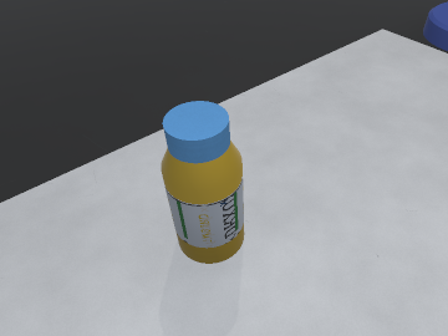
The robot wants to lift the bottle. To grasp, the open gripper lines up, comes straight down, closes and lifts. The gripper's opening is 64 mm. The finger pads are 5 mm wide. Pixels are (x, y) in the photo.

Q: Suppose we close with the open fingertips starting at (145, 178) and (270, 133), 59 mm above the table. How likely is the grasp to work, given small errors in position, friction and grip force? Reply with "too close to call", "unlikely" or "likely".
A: likely
